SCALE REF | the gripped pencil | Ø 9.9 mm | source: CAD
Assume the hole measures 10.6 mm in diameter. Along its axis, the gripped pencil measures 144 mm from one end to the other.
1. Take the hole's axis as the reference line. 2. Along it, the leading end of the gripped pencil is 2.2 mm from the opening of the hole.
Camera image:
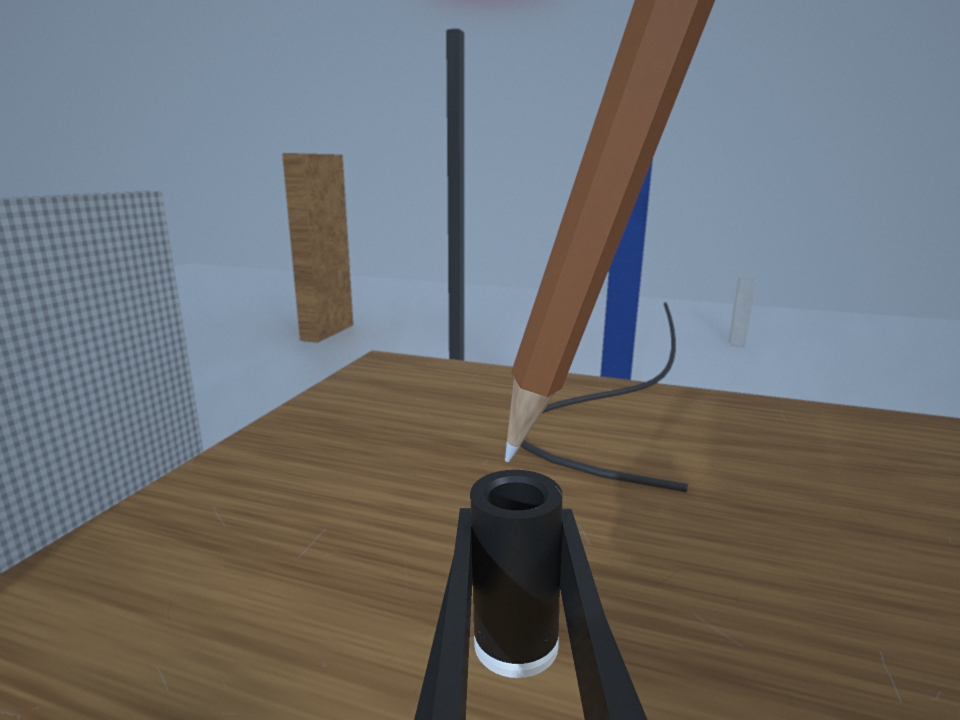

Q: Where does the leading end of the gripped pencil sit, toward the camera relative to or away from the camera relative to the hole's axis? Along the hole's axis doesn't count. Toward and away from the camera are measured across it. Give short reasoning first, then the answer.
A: Leading end at (507, 460), hole at (516, 492)
Gap along the axis ≈ 2.2 mm
Pushed straight in, it lands at (507, 470)
Its miss has a component of 22.1 px away from the camera
Scale that way ≈ 2.6 px/mm
Offset = 22.1 / 2.6 = 8.5 mm
Final answer: away

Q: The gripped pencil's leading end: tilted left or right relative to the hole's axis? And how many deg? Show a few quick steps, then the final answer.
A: Leading end at (507, 460)
50 mm back along its center line: (591, 229)
If it were straight, that would be at (506, 206)
The difference has a component of 81.5 px right
At about 6.0 px/mm, that's 81.5 / 6.0 = 13.6 mm
Its rear end leans asin(13.6 / 50) = 16° that way, so its leading end points left
Final answer: 16° left

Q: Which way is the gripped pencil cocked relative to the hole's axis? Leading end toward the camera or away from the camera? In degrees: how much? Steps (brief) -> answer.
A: If it were straight, the gripped pencil would be seen about 62° from end-on
It's seen about 50° from end-on
Its rear end leans 62 - 50 = 12° toward the camera, so its leading end points away from the camera
Final answer: 12° away
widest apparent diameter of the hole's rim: 55 px
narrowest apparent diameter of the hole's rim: 29 px
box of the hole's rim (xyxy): [488, 478, 543, 507]
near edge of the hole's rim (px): (516, 507)
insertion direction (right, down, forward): [0.02, 0.95, 0.31]
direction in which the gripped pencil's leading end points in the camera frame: [-0.24, 0.82, 0.52]
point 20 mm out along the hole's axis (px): (516, 394)
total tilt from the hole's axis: 20°
